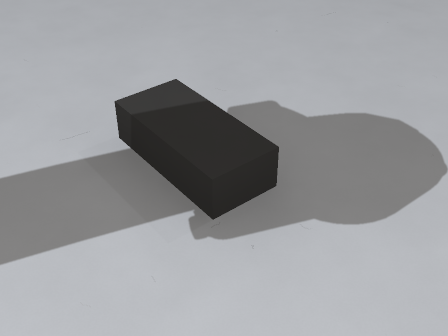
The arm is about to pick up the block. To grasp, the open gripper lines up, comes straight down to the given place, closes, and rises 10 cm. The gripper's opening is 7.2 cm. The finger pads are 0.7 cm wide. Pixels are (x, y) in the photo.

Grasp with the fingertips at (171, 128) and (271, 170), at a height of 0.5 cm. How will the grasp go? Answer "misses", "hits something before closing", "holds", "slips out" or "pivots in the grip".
hits something before closing
